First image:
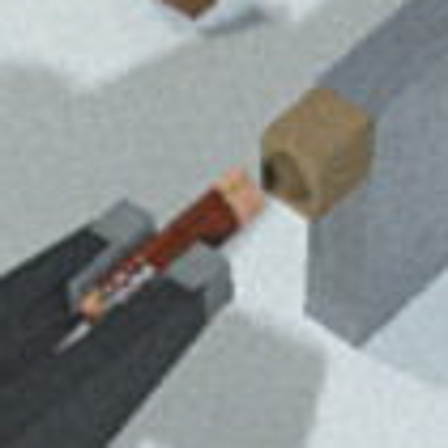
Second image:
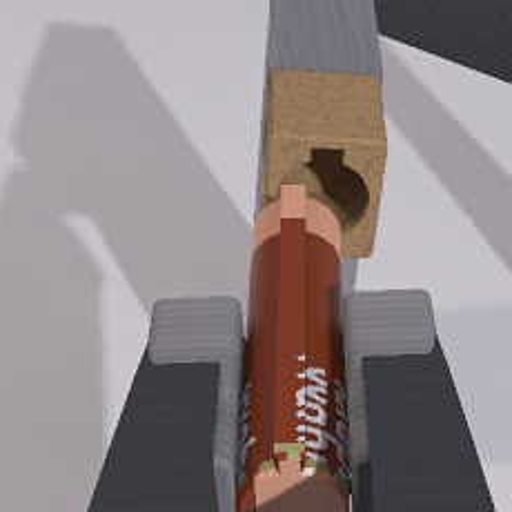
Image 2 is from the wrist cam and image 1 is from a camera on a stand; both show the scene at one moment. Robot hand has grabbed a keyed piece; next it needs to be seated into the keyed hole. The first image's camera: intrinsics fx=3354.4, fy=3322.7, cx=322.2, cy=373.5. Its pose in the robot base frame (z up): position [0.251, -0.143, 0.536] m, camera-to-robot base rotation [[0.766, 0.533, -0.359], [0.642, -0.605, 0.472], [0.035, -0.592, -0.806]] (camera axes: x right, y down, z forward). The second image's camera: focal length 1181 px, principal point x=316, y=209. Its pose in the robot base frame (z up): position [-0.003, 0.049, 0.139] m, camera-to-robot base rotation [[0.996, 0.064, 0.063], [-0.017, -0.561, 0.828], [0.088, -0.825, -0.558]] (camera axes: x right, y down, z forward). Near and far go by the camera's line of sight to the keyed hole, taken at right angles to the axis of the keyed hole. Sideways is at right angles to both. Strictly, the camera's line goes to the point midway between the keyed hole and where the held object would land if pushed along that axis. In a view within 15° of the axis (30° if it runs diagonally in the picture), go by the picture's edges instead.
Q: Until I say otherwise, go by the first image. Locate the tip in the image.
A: x=245, y=191
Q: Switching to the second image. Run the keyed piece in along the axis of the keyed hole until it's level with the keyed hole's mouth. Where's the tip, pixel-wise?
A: x=296, y=190
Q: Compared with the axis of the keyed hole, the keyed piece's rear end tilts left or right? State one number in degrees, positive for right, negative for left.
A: -1
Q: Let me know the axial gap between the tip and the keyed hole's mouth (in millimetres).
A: 8 mm
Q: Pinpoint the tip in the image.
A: x=296, y=230
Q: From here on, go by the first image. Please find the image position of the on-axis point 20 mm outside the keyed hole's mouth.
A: x=215, y=242
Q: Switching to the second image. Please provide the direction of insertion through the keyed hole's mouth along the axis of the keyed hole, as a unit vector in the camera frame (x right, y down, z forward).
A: [-0.02, -0.56, 0.83]
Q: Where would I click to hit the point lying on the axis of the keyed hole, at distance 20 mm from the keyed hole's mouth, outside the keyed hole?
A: x=326, y=308
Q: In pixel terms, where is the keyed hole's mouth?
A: x=322, y=200
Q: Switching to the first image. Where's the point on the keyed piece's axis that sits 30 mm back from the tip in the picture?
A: x=134, y=288
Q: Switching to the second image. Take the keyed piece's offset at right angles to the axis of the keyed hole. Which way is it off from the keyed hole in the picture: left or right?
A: Left
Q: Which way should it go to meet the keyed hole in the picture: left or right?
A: Right
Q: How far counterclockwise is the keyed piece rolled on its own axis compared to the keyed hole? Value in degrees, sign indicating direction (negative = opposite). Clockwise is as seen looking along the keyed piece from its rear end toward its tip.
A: 7
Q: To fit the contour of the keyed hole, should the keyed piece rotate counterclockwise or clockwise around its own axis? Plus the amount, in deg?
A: clockwise, 7°
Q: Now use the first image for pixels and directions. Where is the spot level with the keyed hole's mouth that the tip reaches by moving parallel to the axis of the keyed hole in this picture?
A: x=274, y=166
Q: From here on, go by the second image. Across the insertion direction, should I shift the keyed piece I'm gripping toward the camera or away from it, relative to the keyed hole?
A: I should shift it away from the camera.
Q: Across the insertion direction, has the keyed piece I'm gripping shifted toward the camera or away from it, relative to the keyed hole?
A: It has shifted toward the camera.
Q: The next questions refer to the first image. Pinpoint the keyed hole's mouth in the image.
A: x=287, y=178
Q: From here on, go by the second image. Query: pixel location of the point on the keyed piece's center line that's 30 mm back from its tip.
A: x=293, y=425
